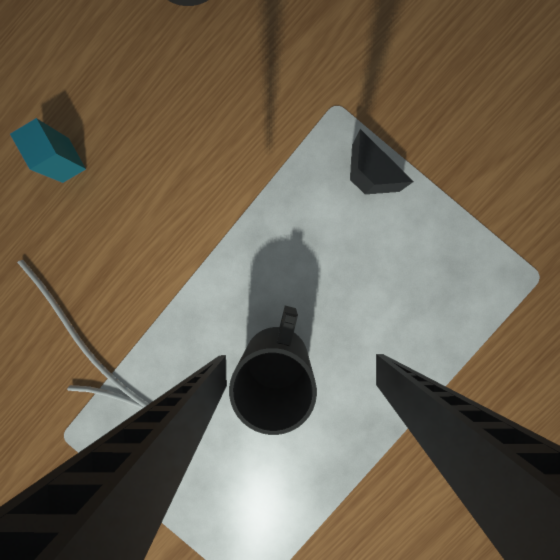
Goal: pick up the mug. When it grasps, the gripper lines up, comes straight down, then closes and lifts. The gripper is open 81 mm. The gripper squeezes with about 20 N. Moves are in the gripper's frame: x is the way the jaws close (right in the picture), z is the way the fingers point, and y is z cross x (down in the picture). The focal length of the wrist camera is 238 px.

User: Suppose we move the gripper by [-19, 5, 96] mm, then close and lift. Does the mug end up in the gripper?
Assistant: Yes

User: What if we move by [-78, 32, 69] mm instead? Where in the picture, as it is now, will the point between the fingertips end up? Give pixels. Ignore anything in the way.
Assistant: [204, 374]

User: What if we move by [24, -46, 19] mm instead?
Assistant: [336, 282]

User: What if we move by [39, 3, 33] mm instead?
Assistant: [355, 354]

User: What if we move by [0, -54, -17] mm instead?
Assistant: [301, 269]

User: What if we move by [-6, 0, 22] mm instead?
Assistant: [289, 355]

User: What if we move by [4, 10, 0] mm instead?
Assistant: [309, 387]

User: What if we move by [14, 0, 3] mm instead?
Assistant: [324, 367]

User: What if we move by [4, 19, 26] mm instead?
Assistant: [305, 381]
